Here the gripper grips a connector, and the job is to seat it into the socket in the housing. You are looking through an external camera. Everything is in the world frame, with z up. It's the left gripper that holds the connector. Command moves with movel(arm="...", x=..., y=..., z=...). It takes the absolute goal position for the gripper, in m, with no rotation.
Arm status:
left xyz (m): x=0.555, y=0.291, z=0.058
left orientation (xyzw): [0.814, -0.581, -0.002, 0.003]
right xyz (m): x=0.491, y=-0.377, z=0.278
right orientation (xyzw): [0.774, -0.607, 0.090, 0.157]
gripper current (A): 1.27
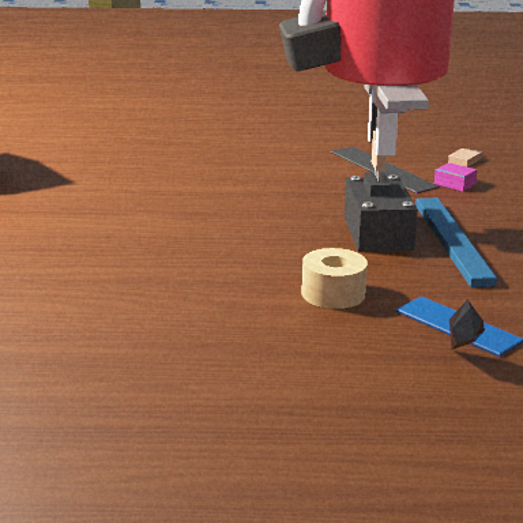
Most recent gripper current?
1.27 A
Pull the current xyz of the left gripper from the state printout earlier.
x=0.555, y=0.291, z=0.058
